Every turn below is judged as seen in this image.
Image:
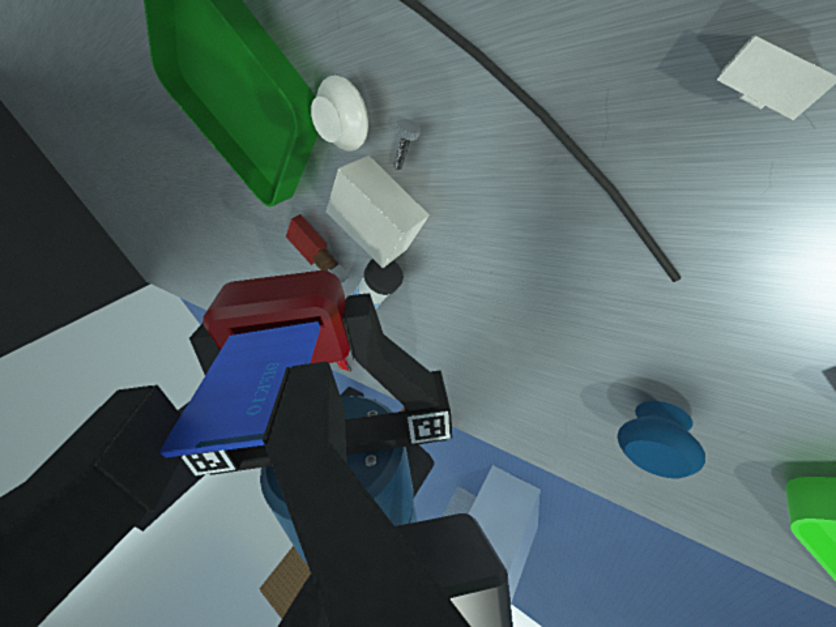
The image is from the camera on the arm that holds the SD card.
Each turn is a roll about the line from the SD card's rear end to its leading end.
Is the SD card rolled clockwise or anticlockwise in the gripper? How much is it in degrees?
Anticlockwise, 5 deg
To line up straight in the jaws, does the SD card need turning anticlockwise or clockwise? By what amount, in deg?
Clockwise, 5 deg
